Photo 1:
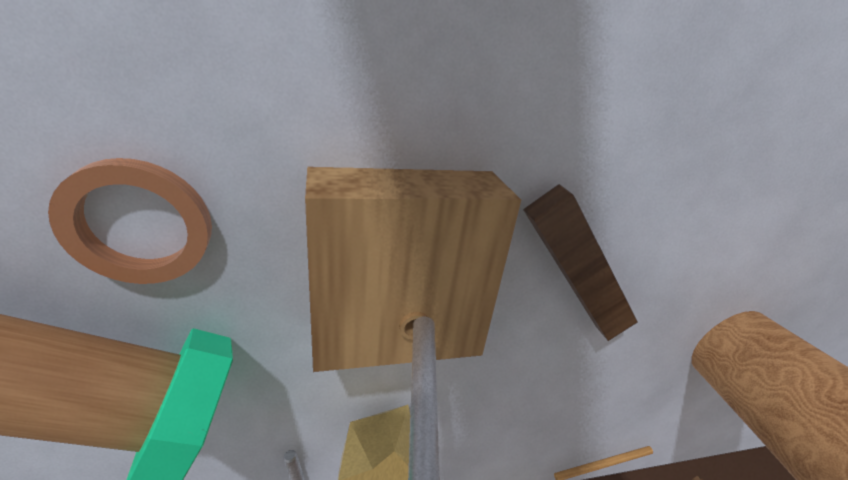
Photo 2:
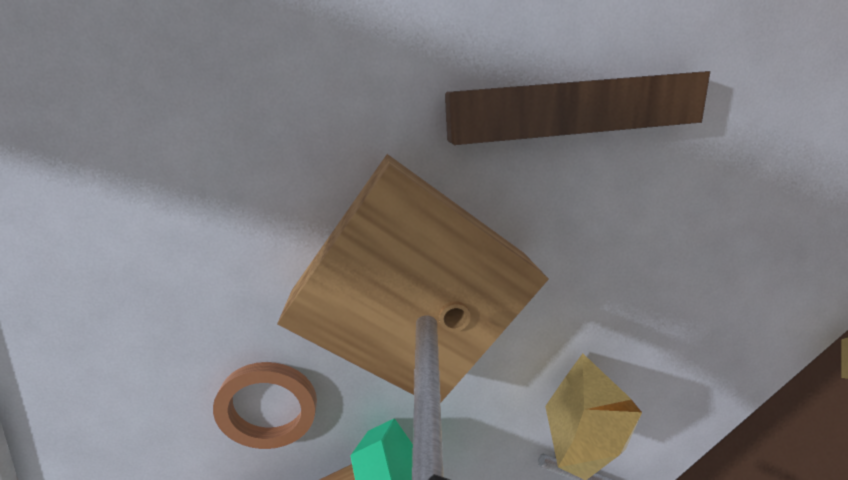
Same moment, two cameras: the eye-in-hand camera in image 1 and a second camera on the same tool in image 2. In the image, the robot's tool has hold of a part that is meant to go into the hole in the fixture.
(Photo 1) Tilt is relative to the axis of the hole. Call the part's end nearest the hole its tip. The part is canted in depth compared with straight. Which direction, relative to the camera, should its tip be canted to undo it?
Toward the camera

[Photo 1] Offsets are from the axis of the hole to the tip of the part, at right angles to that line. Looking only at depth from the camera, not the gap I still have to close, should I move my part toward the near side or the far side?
Toward the far side.

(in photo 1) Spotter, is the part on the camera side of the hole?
Yes

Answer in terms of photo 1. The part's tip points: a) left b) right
b

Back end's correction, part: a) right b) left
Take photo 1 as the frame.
a

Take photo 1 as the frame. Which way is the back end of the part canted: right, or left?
It's canted left.

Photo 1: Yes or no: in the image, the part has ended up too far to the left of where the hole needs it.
No
